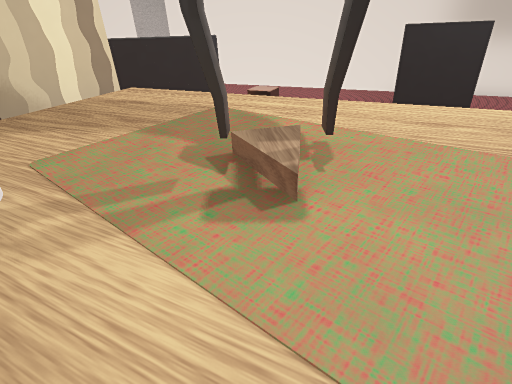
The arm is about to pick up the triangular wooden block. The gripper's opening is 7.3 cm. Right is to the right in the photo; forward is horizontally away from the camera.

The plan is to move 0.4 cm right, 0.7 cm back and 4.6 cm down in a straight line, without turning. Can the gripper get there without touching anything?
No.
